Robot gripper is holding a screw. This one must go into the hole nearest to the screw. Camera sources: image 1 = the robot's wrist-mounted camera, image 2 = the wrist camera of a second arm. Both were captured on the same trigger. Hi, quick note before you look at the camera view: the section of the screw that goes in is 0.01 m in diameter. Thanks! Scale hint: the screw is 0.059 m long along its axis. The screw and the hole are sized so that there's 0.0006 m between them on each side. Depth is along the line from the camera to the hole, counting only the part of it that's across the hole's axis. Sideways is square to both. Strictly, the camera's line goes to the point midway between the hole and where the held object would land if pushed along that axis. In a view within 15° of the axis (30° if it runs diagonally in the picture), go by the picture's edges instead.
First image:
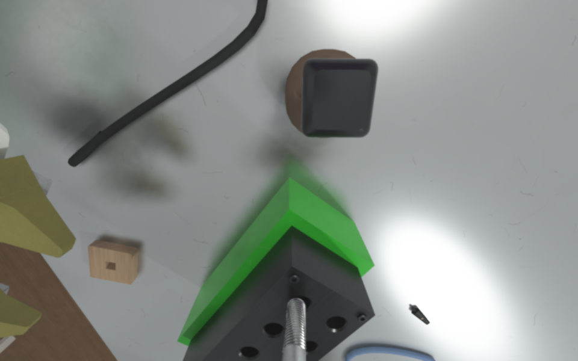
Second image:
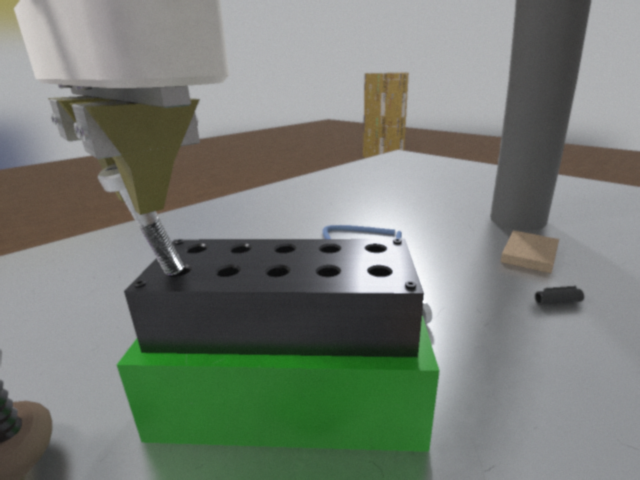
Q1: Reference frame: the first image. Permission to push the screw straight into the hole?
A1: No. Tilt the screw's tail end 2.7° right and 14.0° to the far side, pivoting on its tip. Shift the screw 2.3 mm right and 2.4 mm to the far side. Then push it straight in.
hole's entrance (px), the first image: (300, 304)
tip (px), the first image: (296, 305)
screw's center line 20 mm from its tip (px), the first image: (295, 334)
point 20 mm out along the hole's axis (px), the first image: (302, 340)
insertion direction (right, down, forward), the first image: [0.00, -0.38, 0.92]
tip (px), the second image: (174, 269)
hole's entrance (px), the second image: (178, 270)
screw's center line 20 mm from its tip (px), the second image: (158, 238)
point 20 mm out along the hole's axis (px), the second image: (171, 236)
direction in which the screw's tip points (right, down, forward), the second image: [0.20, 0.81, 0.55]
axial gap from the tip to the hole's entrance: 2.5 mm
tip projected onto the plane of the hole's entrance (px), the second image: (175, 273)
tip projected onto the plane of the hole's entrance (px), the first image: (296, 301)
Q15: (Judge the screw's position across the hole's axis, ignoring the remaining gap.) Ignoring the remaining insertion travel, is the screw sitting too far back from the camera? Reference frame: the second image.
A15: No.
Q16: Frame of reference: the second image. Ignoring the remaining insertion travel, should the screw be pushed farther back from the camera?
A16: Yes.
